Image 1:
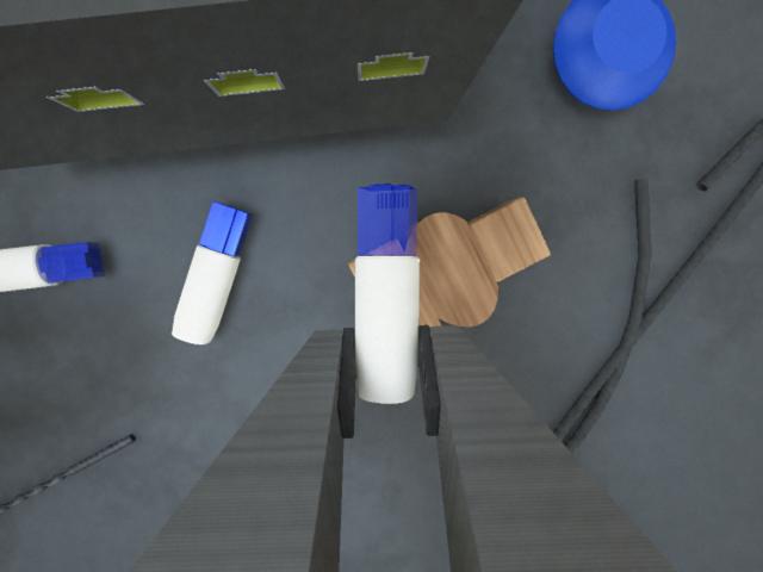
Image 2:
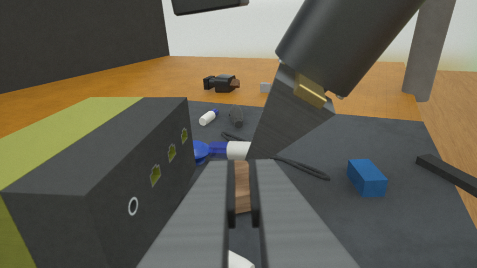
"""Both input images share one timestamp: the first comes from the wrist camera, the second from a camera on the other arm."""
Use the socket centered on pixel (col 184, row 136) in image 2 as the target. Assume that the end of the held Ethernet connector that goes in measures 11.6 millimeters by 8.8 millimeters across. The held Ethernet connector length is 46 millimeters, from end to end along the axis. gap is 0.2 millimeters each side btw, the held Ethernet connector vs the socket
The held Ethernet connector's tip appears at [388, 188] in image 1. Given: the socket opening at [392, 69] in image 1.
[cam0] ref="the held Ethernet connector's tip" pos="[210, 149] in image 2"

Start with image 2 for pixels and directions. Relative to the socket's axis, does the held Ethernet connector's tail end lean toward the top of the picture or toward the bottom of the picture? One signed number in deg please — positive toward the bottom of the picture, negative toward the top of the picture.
1
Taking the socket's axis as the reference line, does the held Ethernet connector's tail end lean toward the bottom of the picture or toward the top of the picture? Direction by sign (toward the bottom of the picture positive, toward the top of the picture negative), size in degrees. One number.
1
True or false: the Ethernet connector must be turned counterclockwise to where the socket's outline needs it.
False
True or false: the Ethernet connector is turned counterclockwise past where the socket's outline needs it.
True
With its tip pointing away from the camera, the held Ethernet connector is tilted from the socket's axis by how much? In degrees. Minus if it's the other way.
7
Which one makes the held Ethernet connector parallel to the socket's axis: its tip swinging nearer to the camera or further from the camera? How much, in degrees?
7 degrees nearer
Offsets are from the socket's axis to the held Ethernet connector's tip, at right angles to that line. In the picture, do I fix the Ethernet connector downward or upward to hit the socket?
Fix it upward in the picture.
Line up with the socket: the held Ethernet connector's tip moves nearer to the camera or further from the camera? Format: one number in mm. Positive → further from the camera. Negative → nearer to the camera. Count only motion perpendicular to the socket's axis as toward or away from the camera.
-1.8
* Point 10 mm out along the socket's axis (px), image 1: [398, 122]
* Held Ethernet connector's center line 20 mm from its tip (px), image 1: [387, 279]
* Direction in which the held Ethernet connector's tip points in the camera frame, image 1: [0.01, -1.00, -0.06]
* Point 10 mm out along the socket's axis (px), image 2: [196, 136]
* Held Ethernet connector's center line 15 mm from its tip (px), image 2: [228, 150]
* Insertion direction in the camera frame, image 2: [-0.99, -0.01, 0.13]
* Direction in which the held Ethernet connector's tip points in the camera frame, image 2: [-0.97, -0.03, 0.26]
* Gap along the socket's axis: 21.1 mm
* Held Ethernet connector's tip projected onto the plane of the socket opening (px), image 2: [184, 149]
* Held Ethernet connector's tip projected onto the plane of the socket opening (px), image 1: [376, 89]
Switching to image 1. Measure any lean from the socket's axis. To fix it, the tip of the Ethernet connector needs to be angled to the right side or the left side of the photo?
It needs to be angled to the left side.
